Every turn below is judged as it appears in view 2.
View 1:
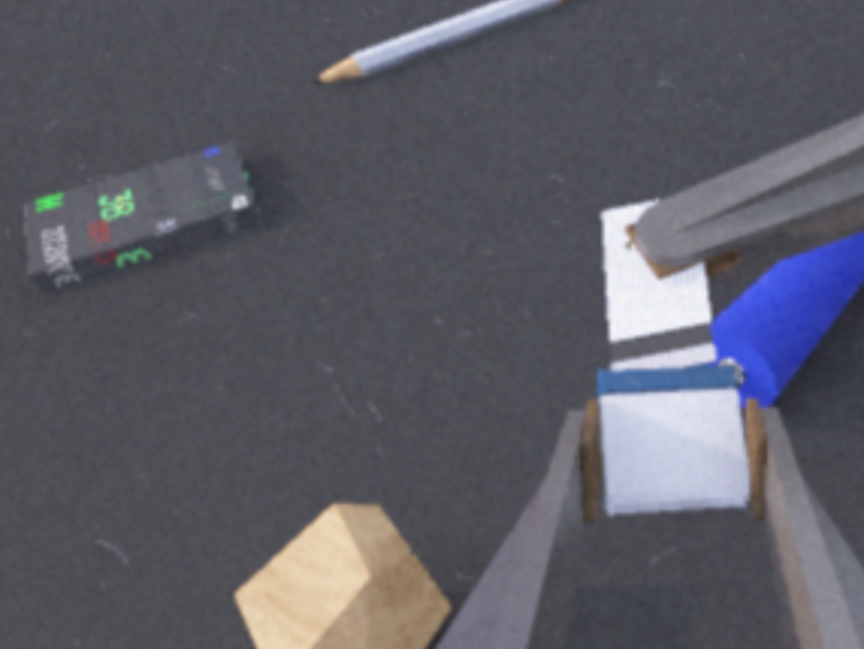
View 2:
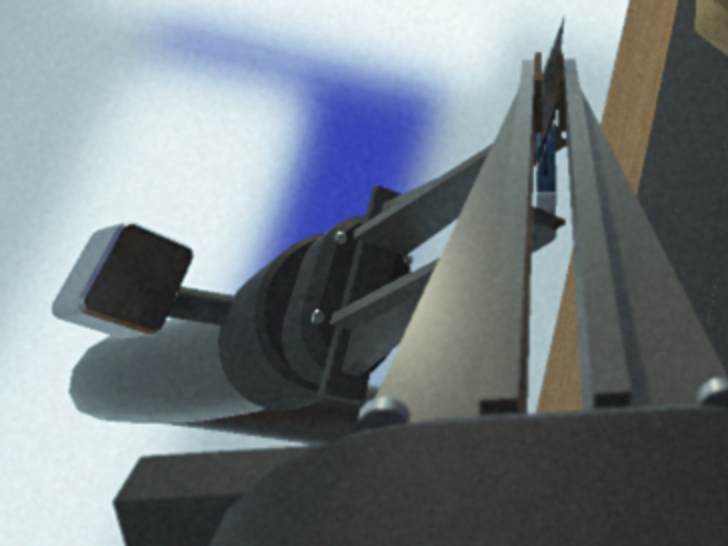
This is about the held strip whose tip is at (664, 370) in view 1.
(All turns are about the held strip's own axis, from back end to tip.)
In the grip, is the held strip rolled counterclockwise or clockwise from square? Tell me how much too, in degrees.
clockwise, 16°

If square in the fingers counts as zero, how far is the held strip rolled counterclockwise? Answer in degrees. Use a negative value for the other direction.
-16
